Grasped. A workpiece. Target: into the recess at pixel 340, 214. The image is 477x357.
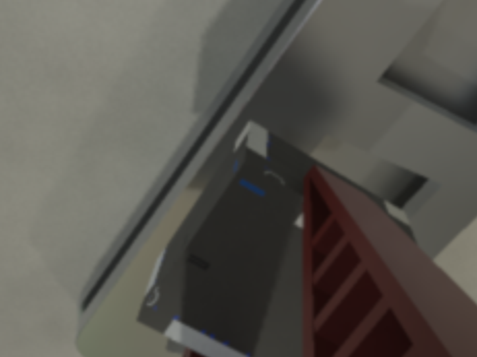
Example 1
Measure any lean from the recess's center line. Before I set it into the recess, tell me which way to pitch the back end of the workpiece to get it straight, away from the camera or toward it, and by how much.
Away from the camera by 20°
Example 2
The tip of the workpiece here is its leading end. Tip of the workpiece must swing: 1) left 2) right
1
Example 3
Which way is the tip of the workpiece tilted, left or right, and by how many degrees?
Right, 7 degrees
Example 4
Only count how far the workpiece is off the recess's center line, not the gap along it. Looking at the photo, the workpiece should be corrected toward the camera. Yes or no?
No
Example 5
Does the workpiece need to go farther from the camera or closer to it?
Farther from the camera, by 20.2 mm.
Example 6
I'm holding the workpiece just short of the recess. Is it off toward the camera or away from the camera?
It's off toward the camera.
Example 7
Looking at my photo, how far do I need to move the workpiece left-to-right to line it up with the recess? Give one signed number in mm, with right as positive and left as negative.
+16.4 mm
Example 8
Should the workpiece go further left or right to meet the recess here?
right
